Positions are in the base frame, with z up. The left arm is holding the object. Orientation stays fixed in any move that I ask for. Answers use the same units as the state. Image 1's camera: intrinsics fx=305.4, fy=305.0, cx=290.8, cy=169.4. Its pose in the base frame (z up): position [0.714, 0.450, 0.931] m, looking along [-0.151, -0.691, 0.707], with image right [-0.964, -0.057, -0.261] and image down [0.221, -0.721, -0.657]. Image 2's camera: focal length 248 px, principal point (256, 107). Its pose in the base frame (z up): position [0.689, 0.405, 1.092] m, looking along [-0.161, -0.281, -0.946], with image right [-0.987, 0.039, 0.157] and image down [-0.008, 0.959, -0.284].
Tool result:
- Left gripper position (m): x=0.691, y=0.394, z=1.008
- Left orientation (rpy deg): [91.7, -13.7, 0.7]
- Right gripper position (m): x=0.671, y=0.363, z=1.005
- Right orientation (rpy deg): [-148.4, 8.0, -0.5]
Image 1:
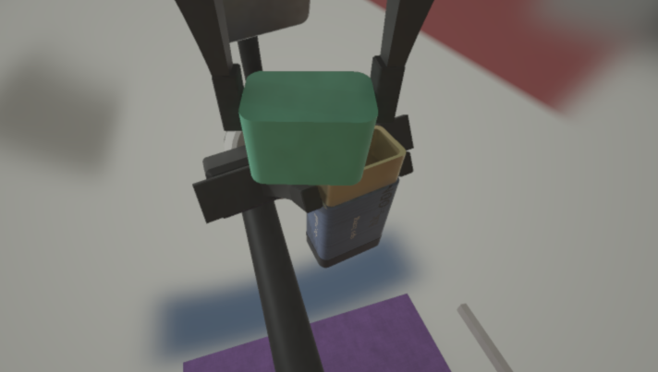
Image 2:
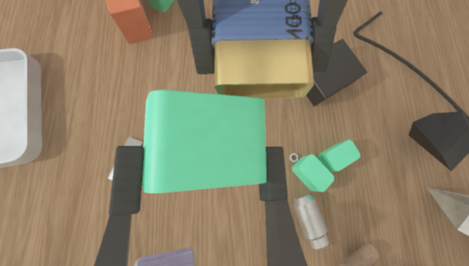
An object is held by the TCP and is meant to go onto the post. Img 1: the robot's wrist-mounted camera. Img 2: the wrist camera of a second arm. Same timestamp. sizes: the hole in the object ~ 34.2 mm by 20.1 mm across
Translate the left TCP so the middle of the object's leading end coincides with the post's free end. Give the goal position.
x=0.671, y=0.391, z=1.010
